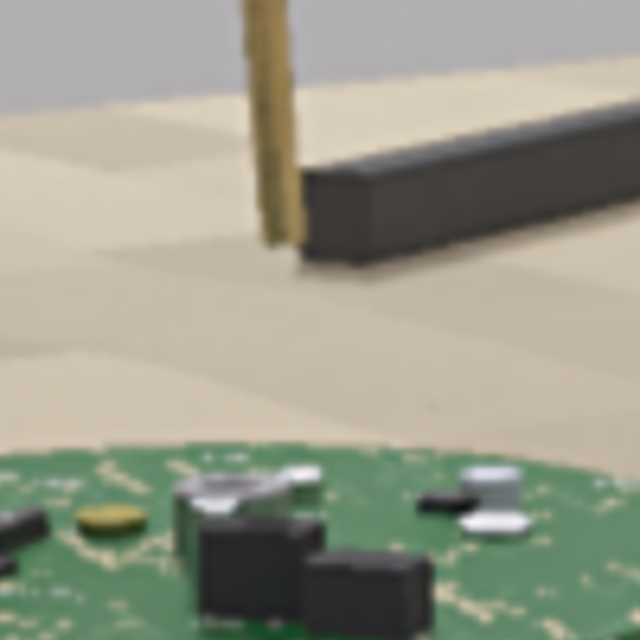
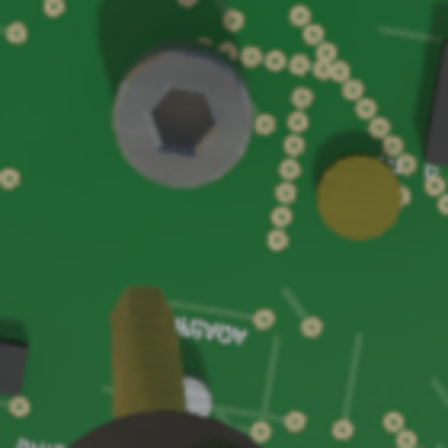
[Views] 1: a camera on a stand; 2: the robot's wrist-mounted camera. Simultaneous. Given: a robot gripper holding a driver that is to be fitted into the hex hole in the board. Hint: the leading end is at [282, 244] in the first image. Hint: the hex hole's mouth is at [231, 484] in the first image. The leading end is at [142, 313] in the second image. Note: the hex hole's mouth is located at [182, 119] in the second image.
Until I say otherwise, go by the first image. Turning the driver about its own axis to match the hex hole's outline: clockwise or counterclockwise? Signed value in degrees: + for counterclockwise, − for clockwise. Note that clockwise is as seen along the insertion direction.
-8
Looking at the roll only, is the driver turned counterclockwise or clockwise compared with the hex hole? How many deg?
8° counterclockwise
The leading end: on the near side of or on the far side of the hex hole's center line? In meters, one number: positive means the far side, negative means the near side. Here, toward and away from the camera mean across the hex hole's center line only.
0.010
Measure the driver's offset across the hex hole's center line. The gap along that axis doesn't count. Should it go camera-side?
Yes.
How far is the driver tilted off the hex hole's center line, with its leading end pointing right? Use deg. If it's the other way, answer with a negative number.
4
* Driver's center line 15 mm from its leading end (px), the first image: [271, 100]
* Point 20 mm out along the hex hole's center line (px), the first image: [228, 286]
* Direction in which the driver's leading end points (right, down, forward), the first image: [0.08, 0.99, -0.08]
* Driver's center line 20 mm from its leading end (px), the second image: [148, 382]
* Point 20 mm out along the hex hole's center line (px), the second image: [176, 164]
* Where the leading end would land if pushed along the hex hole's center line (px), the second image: [152, 247]
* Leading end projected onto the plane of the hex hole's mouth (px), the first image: [286, 463]
